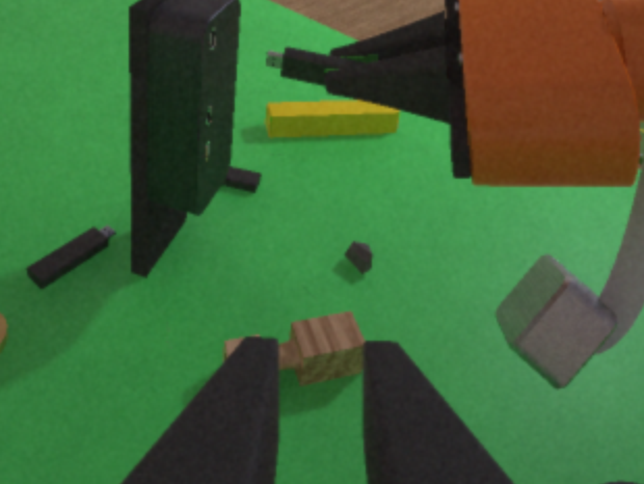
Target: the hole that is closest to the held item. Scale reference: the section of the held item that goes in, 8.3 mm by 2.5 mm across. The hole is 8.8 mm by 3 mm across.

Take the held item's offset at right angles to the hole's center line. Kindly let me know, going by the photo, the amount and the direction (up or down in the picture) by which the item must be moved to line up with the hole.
Up, 2.6 mm
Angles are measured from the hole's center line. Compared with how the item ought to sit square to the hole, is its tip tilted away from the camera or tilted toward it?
Toward it
